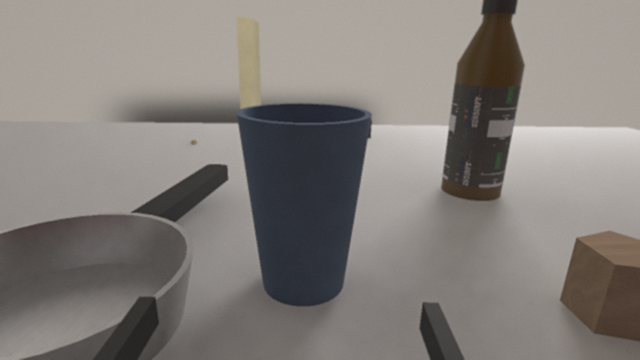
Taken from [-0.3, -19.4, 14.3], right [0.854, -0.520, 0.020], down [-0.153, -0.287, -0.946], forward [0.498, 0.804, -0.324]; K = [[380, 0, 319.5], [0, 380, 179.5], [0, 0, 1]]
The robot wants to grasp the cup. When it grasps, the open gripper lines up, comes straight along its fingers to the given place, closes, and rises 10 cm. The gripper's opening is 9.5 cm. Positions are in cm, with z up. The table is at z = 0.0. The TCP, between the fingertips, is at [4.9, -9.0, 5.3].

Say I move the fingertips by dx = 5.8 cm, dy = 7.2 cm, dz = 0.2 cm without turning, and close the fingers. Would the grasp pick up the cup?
Yes

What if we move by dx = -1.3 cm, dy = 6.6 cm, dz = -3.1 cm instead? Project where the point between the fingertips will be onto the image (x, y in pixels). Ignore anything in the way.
[208, 296]

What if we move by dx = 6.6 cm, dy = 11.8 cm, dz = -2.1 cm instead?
[296, 212]

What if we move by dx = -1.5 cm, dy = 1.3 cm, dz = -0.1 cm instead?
[237, 305]

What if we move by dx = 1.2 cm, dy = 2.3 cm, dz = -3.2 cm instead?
[291, 332]

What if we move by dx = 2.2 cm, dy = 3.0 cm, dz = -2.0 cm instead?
[302, 294]
